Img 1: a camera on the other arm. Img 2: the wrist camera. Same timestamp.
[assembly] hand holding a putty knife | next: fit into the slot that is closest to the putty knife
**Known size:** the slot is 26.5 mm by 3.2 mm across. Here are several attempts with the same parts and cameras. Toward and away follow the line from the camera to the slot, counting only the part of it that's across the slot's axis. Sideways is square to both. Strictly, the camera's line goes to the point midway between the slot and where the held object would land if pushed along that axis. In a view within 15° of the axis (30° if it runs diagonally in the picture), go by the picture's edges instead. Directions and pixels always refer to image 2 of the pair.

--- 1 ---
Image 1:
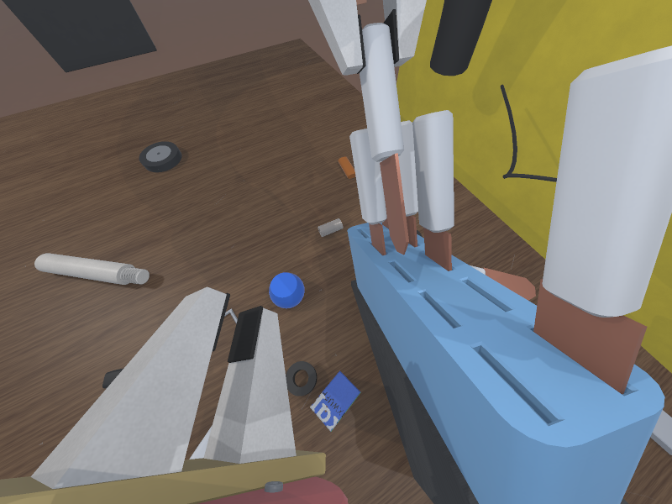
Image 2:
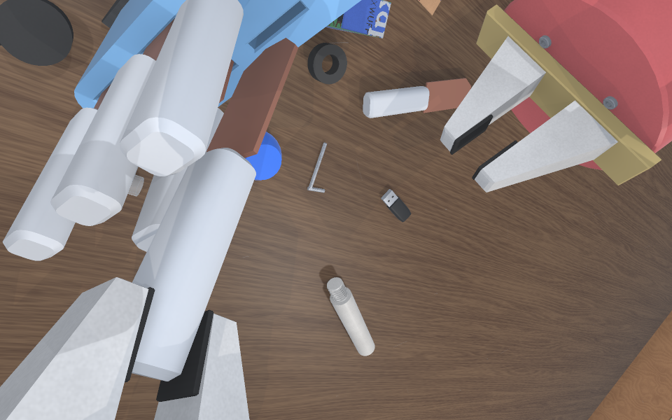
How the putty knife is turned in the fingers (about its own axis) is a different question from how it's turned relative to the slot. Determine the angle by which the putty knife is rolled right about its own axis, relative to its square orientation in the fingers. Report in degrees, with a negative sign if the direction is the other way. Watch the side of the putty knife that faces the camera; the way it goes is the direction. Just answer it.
0
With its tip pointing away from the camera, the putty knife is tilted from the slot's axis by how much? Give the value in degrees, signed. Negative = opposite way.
-8
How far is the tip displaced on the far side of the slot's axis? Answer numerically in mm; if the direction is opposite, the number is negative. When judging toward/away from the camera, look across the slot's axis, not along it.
-2
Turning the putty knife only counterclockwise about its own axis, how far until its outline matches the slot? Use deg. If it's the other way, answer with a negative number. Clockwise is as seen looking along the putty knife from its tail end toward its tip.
+3
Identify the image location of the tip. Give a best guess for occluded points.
[276, 44]

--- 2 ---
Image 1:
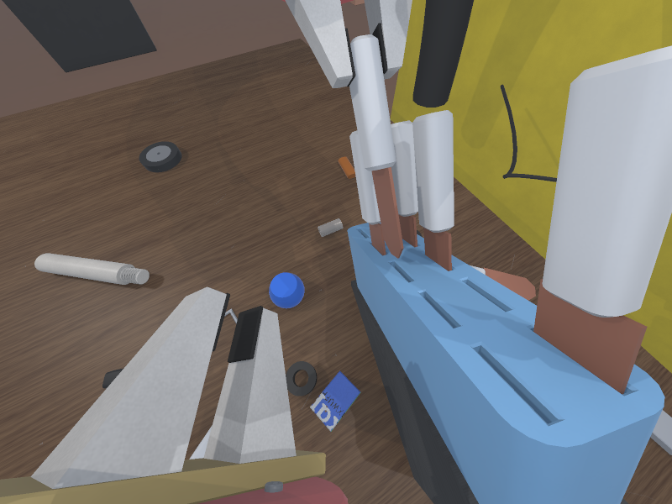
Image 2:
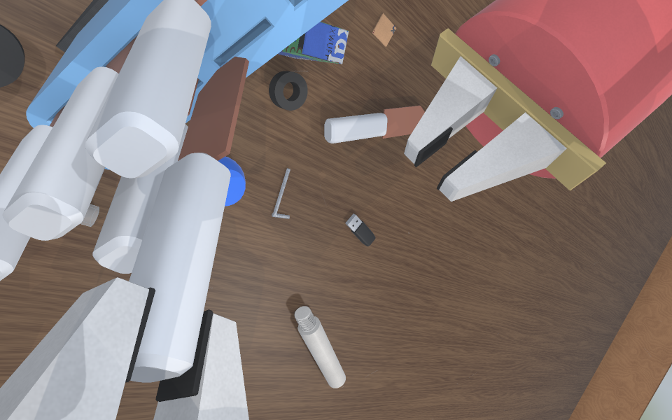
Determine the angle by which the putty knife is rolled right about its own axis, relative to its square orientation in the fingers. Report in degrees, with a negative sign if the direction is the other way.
-1
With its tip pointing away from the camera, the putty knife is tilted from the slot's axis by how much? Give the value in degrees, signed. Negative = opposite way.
-5
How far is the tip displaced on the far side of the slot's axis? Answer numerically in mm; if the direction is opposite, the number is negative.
+6
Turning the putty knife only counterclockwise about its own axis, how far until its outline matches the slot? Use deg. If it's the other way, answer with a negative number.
-1
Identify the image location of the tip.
[226, 64]

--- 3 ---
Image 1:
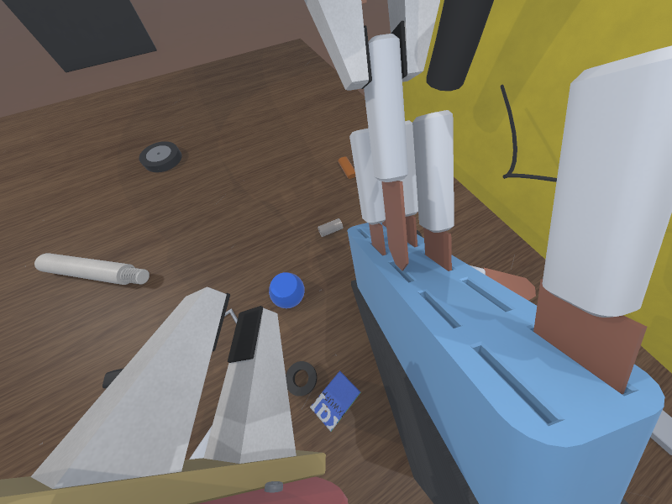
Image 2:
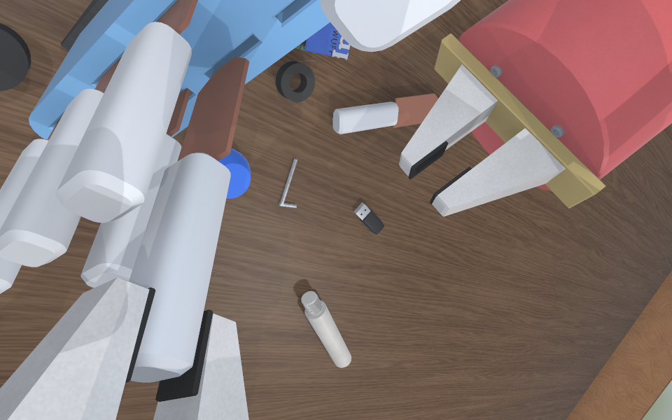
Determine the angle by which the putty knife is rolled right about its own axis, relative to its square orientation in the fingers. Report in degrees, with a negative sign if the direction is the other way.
0
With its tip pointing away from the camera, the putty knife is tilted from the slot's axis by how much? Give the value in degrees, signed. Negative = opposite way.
0
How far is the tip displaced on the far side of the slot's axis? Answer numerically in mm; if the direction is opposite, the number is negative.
+2
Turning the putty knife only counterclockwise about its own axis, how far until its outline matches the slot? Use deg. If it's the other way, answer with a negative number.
+1
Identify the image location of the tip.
[226, 64]

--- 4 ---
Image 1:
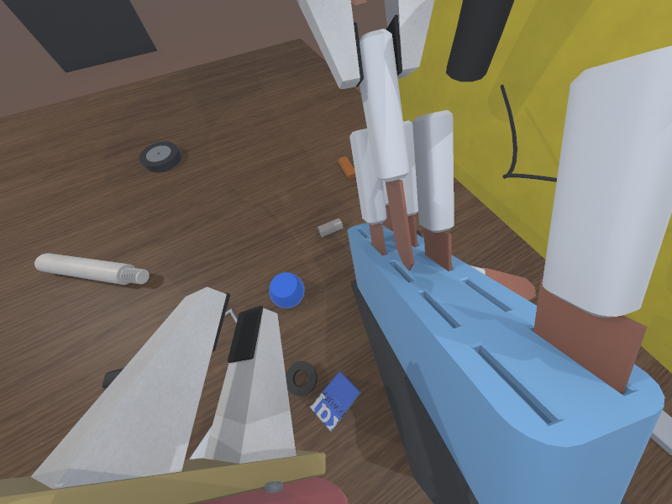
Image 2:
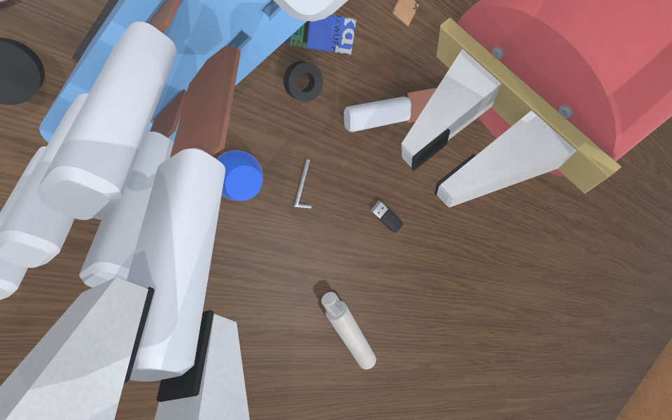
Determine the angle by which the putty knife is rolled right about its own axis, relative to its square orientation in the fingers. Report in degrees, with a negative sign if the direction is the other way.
0
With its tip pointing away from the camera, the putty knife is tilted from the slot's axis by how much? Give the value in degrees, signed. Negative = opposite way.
-2
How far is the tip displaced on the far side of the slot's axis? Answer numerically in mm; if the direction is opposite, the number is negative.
-2
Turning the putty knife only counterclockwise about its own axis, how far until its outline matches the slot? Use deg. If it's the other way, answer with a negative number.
+6
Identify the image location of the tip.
[217, 53]

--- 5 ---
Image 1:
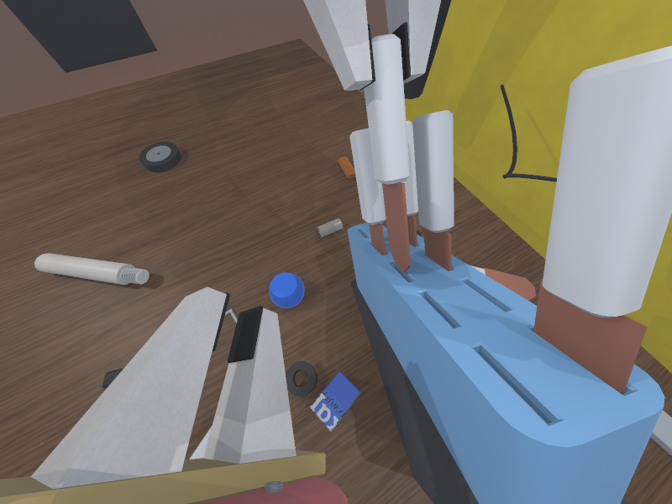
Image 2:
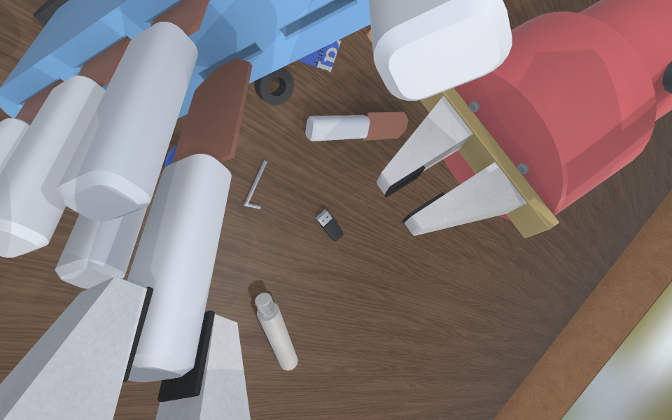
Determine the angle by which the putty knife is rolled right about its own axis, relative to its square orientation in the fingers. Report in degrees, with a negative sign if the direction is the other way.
+8
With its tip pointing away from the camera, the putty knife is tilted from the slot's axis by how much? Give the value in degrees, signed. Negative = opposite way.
0
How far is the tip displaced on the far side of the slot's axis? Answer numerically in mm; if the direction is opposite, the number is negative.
0
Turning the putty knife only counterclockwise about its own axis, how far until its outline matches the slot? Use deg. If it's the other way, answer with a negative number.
0
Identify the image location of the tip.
[226, 64]

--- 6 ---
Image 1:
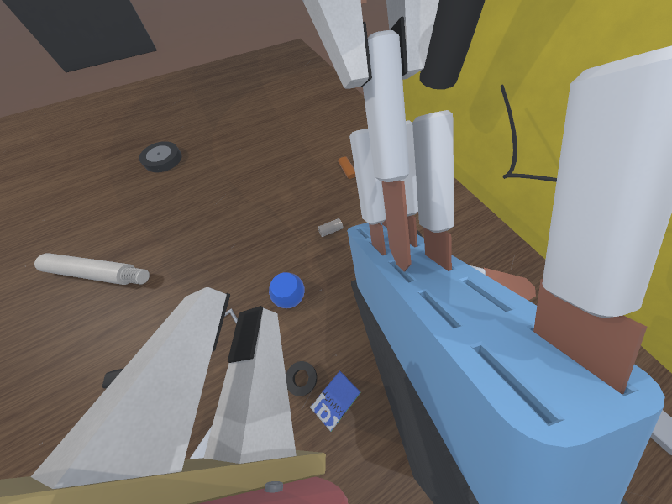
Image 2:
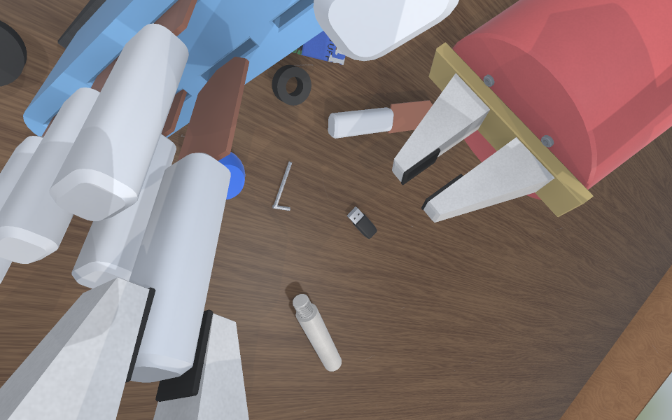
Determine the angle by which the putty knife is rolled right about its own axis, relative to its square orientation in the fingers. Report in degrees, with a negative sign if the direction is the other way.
0
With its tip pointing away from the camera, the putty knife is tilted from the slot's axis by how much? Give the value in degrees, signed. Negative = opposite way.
0
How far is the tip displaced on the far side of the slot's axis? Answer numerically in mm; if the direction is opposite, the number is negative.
0
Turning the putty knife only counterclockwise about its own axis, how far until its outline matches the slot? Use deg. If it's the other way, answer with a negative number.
0
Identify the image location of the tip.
[226, 64]
